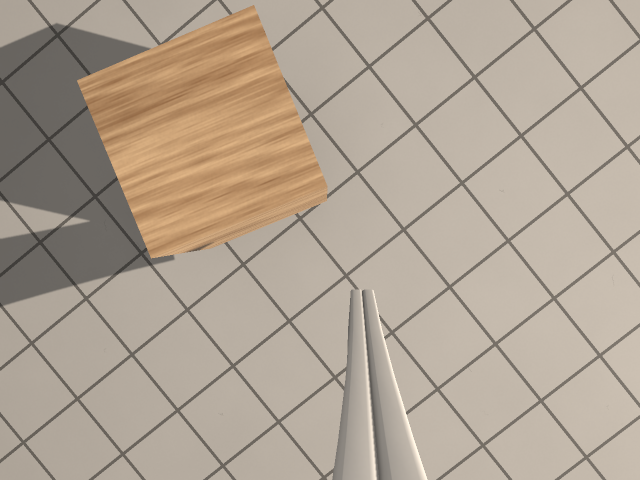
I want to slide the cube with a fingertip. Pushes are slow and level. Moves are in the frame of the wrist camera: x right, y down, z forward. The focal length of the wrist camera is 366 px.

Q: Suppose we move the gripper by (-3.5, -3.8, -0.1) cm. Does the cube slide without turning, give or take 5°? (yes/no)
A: yes

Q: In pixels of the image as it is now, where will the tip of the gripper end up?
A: (240, 177)
